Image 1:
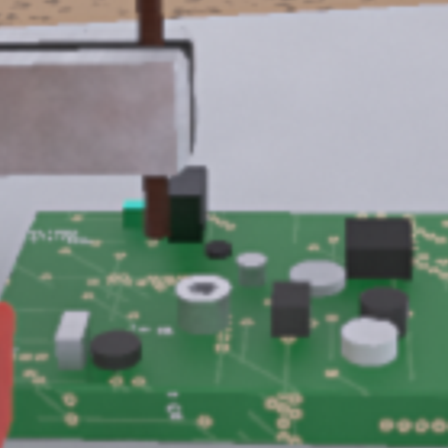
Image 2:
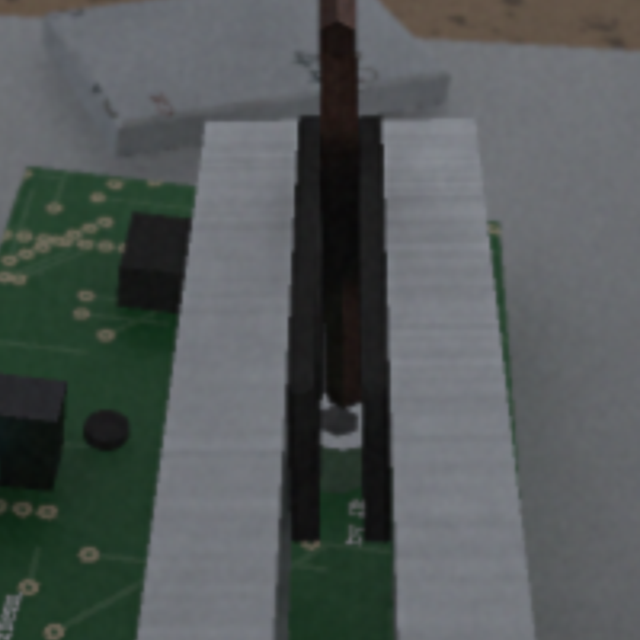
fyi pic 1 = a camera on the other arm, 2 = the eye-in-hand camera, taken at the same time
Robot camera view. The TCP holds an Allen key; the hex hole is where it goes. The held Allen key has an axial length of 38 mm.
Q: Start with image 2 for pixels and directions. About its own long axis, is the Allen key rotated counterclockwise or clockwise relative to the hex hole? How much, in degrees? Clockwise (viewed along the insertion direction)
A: Hard to tell from this view: probably between 21.0 deg clockwise and 9.0 deg counterclockwise. A closer look or another angle would help.
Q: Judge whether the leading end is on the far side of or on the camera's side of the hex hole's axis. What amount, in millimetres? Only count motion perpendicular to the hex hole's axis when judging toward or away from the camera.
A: Camera's side, 6.0 mm
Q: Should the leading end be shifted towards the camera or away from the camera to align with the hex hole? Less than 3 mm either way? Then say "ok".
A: Away
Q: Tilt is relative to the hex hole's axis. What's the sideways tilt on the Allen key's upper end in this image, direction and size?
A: Left, 7.5°
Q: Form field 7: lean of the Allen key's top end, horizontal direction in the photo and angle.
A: Left, 7.5°
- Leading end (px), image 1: [157, 236]
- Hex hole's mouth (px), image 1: [202, 288]
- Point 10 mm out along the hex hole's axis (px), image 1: [200, 221]
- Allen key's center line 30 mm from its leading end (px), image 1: [149, 12]
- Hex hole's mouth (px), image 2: [337, 420]
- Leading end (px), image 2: [344, 398]
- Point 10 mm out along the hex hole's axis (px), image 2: [350, 334]
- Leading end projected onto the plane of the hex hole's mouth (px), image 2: [334, 466]
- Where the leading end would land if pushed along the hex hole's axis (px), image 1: [159, 287]
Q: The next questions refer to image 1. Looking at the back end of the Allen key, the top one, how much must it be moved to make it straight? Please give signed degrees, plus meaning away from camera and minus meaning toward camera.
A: -7.5°
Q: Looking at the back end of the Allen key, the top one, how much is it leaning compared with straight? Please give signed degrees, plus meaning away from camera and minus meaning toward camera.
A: +7.5°
